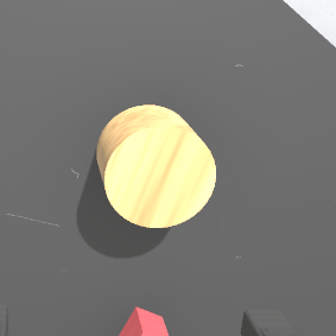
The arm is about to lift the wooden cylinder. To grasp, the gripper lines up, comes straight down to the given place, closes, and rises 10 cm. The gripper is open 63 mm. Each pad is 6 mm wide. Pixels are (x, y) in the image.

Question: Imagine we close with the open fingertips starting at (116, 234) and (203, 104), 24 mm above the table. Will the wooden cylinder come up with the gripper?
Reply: Yes.
